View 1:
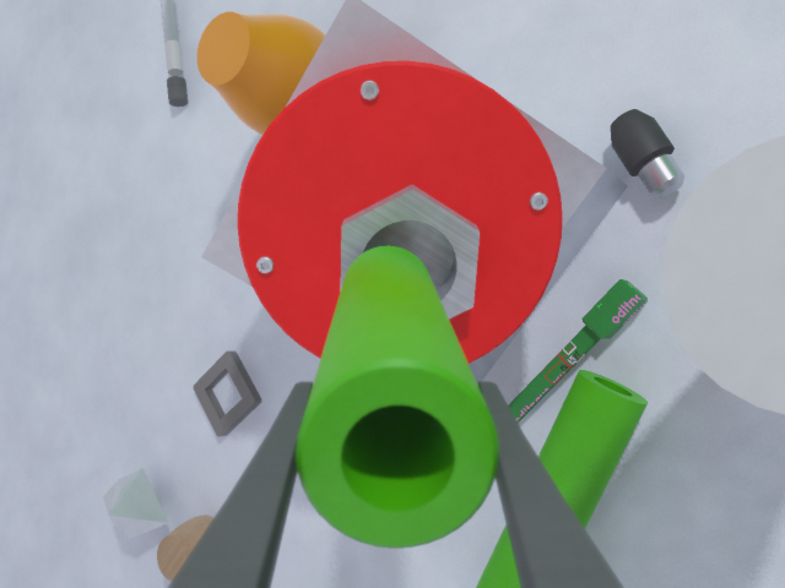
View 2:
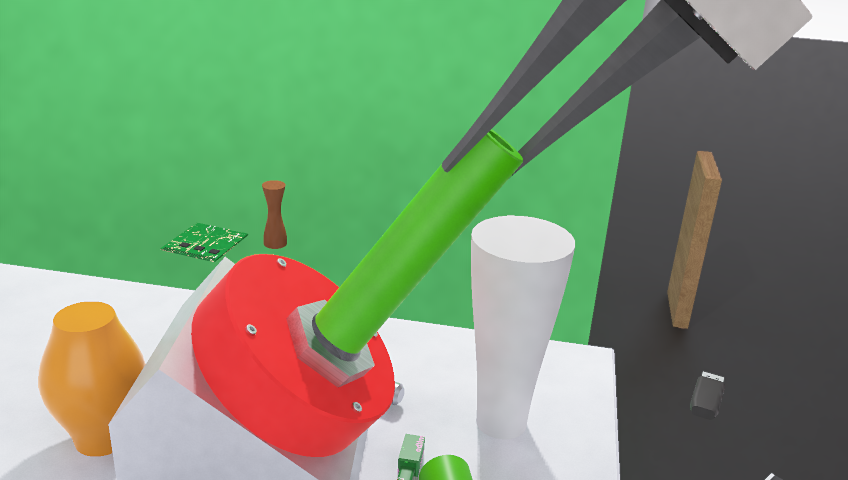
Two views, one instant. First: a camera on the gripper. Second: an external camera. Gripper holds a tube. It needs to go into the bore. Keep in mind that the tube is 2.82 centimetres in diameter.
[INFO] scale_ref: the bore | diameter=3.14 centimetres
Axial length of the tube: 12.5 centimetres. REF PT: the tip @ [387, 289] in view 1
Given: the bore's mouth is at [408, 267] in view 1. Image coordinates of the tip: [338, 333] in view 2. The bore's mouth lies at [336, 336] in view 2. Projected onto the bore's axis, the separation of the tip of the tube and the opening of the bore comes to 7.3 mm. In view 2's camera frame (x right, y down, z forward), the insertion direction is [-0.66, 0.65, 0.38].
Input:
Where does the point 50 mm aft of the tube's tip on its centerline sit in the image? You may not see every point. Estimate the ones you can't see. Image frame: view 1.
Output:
[389, 327]
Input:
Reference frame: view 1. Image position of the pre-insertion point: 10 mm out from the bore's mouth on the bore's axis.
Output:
[409, 276]
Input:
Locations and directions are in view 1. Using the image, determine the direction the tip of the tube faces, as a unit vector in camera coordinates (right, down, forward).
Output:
[-0.02, -0.20, 0.98]
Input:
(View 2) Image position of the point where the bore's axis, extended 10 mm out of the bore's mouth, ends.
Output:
[348, 324]
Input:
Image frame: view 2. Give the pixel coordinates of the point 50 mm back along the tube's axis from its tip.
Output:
[400, 259]
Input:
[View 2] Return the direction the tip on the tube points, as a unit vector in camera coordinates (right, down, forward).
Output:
[-0.62, 0.73, 0.27]
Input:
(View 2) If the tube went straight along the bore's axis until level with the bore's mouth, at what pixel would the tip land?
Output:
[329, 342]
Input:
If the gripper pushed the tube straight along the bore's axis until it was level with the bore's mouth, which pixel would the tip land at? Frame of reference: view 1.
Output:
[387, 282]
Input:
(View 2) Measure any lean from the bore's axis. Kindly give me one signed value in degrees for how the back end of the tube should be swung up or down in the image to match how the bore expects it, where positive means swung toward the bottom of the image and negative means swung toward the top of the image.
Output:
+4.9°
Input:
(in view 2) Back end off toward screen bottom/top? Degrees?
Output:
Toward screen top, 4.9°
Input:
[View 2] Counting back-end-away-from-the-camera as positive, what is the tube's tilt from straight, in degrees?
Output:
6.1 degrees
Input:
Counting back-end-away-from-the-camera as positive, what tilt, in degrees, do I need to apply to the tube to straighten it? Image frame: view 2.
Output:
-6.1 degrees
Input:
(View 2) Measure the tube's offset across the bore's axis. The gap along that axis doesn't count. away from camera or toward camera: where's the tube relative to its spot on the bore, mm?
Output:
toward camera, 8.6 mm
